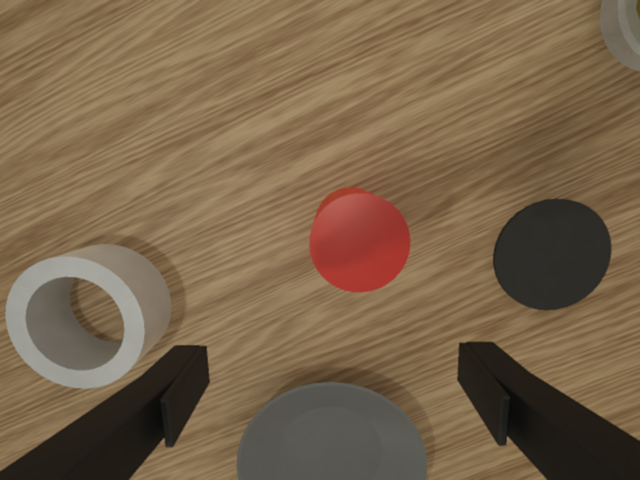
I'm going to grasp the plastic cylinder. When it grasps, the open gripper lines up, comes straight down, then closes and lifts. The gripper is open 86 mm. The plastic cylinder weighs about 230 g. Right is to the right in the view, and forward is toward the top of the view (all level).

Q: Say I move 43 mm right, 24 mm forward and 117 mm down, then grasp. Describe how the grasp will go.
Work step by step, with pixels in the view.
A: Open fingertips: [330, 237] and [463, 235]
Their height above the table: 70 mm
Way in: a finger hits the plastic cylinder at [329, 256].
Answer: A finger hits the plastic cylinder on the way in.
